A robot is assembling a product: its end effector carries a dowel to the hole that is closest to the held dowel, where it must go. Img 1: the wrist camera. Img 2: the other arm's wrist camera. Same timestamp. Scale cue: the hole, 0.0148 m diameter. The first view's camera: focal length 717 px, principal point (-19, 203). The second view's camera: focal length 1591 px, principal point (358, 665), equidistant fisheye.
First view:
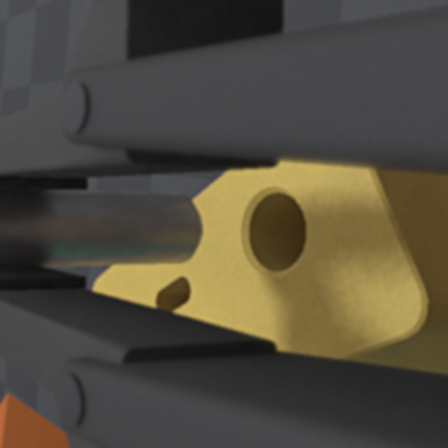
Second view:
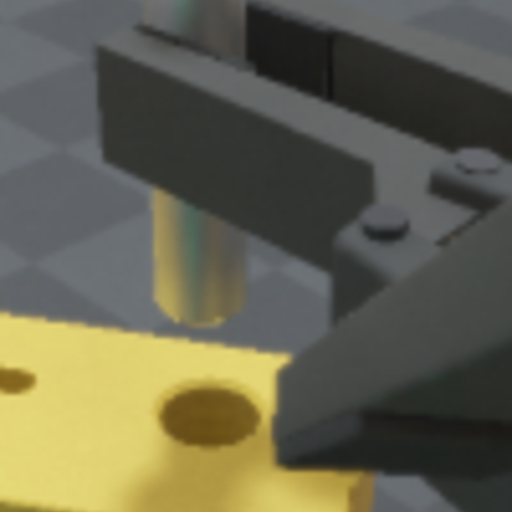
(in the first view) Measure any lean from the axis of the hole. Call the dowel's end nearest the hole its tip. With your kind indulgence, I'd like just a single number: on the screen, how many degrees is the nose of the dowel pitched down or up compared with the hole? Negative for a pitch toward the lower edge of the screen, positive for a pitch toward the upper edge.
+2°

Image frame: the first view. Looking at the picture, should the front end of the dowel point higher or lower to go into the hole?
lower

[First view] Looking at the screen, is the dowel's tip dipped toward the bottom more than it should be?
No

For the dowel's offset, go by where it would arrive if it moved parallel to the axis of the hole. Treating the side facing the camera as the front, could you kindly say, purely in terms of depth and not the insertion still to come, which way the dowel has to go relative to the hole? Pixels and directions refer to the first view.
Toward the front

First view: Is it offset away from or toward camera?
Away
